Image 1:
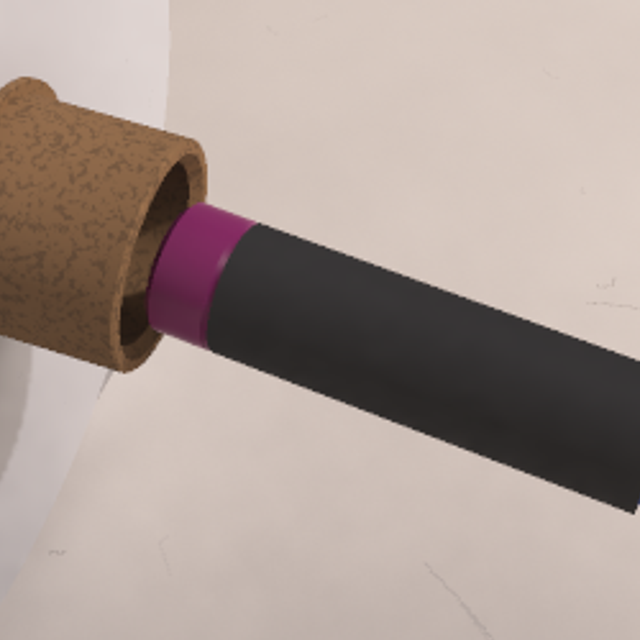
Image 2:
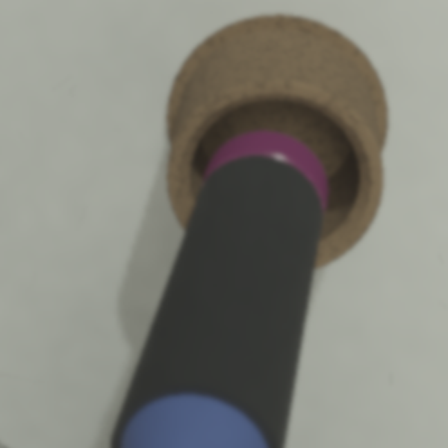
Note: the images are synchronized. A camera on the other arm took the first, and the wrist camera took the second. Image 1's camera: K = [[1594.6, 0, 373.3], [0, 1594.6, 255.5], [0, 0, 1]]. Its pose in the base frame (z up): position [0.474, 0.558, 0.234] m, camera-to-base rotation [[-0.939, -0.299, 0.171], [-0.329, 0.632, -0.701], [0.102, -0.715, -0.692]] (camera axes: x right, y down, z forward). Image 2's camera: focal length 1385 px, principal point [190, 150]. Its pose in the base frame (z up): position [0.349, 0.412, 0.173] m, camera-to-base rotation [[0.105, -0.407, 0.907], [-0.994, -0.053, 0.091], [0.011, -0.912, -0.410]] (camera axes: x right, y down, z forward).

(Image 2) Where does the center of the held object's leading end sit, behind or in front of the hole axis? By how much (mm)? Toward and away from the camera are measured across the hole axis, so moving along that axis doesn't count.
In front, 0.5 mm
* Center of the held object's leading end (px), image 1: [174, 264]
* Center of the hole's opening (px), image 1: [163, 257]
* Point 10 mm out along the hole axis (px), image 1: [233, 278]
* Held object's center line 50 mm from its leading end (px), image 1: [527, 396]
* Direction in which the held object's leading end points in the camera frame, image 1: [-0.92, -0.33, 0.21]
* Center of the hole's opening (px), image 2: [274, 182]
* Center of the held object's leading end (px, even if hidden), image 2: [266, 185]
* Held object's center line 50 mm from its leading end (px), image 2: [218, 368]
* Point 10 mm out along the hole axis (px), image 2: [273, 212]
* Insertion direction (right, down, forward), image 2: [0.07, -0.41, 0.91]
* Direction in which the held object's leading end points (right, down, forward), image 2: [0.16, -0.40, 0.90]
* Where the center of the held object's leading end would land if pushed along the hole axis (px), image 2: [267, 179]
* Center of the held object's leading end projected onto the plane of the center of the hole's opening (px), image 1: [160, 260]
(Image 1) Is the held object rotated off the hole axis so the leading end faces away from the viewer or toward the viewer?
Away
